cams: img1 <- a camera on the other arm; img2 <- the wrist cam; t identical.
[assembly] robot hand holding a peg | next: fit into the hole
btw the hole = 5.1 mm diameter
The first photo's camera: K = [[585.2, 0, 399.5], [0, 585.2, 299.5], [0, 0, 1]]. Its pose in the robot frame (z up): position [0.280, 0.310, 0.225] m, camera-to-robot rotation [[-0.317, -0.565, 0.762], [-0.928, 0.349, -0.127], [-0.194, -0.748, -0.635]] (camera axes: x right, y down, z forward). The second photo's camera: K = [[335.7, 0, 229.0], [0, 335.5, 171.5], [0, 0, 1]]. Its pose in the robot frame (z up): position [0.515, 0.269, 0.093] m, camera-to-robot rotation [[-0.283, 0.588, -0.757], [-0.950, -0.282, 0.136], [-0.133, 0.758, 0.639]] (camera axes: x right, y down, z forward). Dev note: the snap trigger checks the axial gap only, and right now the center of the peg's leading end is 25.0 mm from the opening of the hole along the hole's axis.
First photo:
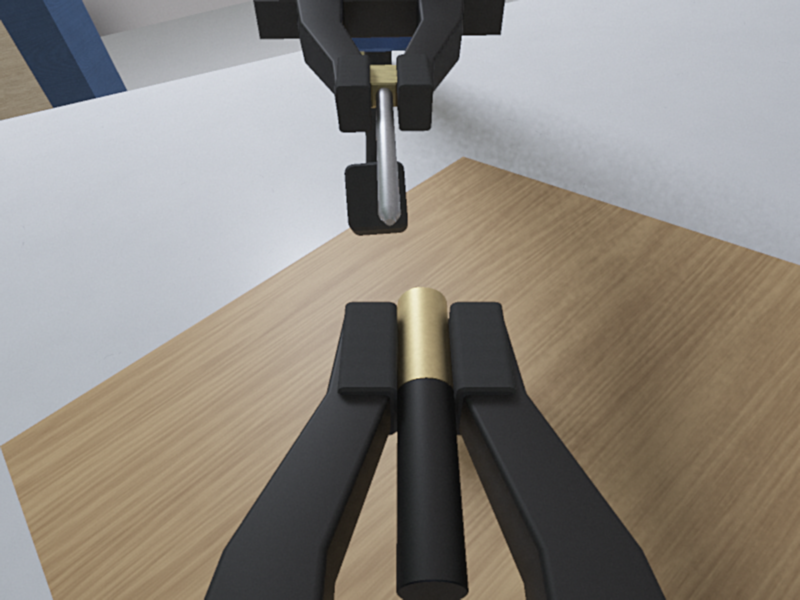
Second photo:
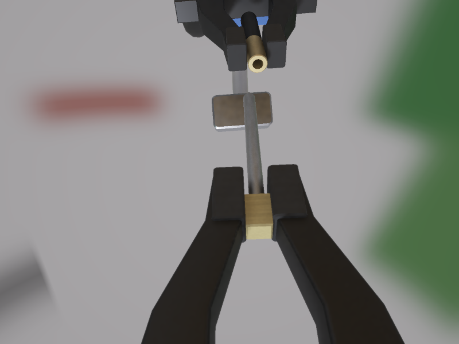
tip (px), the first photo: [389, 222]
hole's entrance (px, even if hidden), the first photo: [422, 303]
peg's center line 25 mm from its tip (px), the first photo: [387, 157]
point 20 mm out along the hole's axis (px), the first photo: [419, 234]
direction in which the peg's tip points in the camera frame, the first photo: [0.04, 0.73, -0.68]
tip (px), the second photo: [248, 94]
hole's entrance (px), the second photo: [257, 64]
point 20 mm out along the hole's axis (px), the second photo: [262, 87]
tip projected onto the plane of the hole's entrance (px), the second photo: [244, 64]
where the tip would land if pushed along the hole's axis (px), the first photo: [388, 305]
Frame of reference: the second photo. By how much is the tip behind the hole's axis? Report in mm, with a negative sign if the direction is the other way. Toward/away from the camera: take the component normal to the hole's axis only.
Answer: -1.5
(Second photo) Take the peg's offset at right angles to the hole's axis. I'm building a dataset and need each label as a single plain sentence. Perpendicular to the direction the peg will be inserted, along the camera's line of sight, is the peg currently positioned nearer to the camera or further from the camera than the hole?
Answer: It is positioned nearer to the camera.
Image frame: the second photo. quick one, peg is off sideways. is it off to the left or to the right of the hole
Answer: to the left
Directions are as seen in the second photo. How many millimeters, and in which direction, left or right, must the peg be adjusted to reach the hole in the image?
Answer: 6.2 mm, right
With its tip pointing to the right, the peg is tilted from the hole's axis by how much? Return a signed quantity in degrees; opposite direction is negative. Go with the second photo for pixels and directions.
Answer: 2
